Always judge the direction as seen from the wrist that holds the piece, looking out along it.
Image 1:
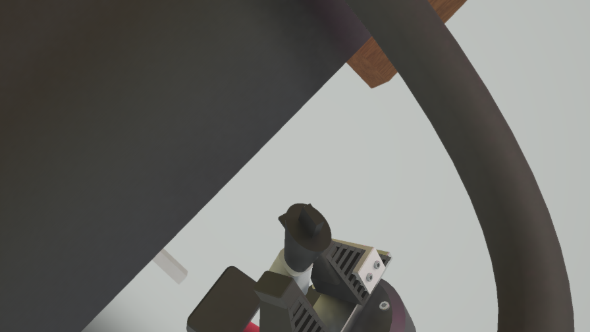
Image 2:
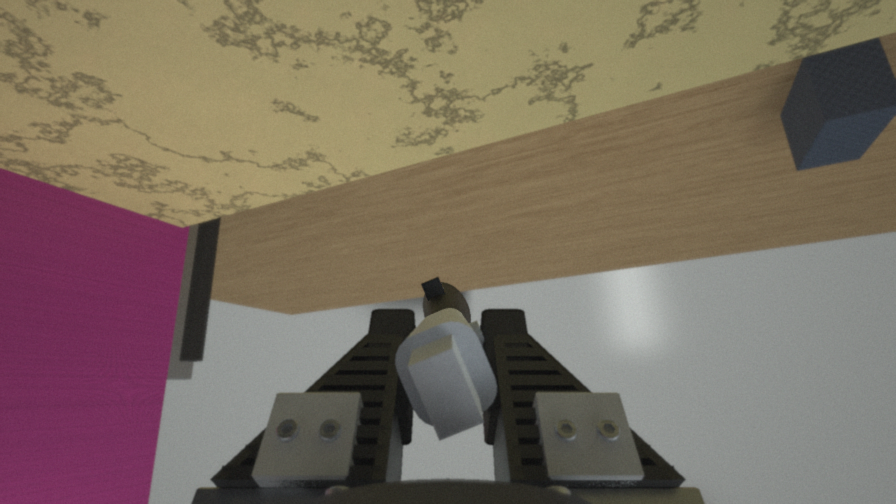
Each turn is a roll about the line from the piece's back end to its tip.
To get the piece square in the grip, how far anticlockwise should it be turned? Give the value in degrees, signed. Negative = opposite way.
-23
